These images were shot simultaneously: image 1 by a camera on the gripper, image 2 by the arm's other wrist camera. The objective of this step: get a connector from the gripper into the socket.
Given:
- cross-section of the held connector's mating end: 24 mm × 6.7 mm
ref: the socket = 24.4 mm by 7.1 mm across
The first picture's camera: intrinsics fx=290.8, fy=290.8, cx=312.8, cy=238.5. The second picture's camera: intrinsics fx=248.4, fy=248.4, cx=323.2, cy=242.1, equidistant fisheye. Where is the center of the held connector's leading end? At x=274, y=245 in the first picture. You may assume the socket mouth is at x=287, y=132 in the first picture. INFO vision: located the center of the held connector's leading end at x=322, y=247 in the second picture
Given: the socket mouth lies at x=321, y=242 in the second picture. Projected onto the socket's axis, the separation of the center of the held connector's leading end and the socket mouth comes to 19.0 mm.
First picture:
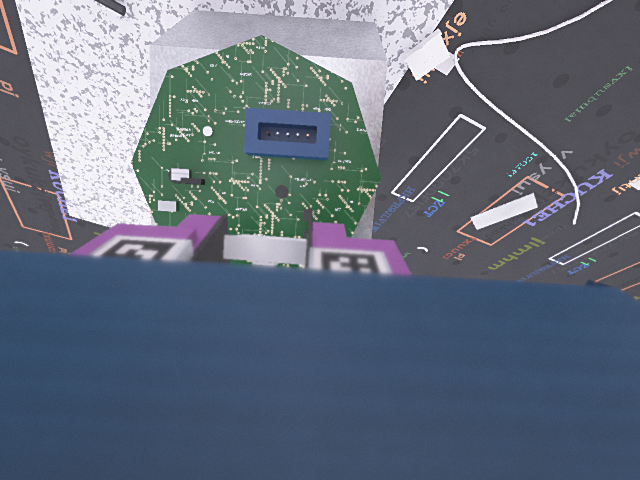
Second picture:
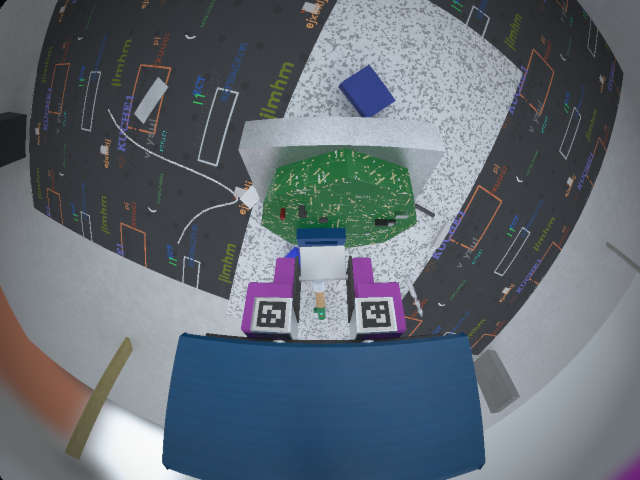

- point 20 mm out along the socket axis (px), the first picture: x=281, y=119
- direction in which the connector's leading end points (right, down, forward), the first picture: [0.03, -0.05, 1.00]
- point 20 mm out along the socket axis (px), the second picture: x=321, y=269
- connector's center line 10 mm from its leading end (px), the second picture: x=323, y=265
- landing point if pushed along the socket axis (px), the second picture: x=321, y=216
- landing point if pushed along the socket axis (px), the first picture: x=280, y=238
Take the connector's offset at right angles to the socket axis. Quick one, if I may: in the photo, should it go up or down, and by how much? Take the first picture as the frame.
Up, 44.3 mm
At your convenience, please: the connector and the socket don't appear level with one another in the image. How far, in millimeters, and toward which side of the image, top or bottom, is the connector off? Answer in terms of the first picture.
Toward the bottom, 44.3 mm
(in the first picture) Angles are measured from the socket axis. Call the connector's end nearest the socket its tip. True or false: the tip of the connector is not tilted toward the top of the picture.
True
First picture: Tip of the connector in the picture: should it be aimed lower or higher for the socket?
higher
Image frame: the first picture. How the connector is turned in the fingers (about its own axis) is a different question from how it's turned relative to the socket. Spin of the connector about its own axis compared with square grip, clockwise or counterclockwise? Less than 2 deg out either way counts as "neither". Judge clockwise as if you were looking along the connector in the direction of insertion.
neither
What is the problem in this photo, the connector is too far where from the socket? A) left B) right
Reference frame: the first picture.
A
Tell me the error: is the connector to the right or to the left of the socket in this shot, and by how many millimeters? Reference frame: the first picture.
To the left, 3.6 millimeters
